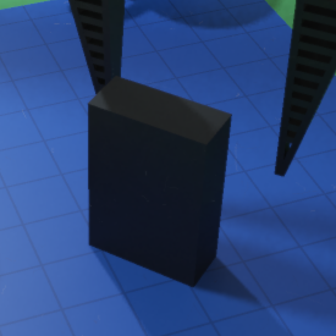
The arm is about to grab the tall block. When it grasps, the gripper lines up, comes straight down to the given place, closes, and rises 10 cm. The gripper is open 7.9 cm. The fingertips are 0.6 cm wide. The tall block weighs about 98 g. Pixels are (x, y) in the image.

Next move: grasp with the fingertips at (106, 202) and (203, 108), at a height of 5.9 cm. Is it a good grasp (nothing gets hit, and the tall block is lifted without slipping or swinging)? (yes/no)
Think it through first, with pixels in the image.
Way in: clear.
The fingers overlap it by 2.3 cm from their tips.
Width at the pads: 2.4 cm
Once gripped, the pads press on it head-on.
Weight: about 98 g
Center of mass: (155, 183), 0.1 cm horizontally from the middle of where it's gripped
The pads can hold that.
Answer: yes
